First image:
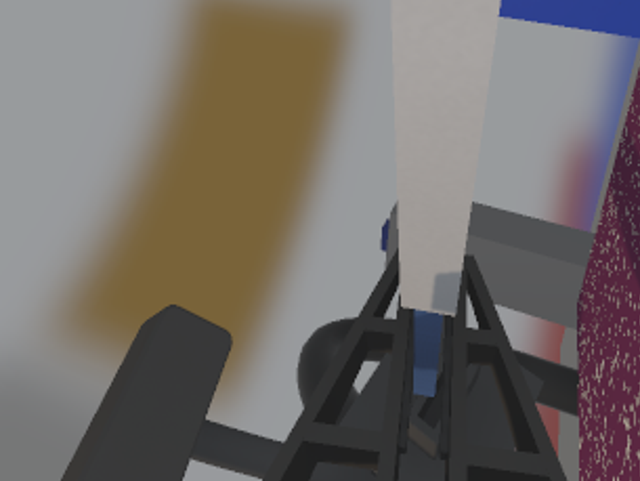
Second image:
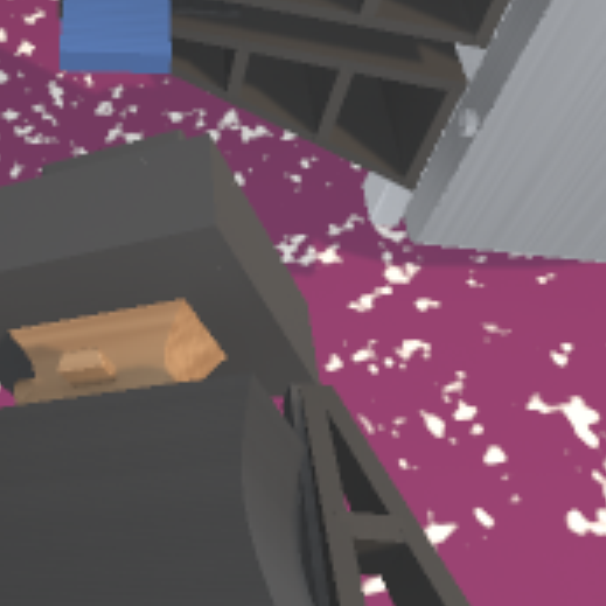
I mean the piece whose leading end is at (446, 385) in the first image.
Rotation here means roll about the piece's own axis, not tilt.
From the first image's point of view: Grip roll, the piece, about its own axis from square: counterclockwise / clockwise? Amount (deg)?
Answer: Clockwise, 25.3 degrees
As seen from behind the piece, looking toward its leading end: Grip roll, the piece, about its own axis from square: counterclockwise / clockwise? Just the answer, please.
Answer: Counterclockwise
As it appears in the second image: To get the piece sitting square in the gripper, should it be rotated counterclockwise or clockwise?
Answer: Clockwise
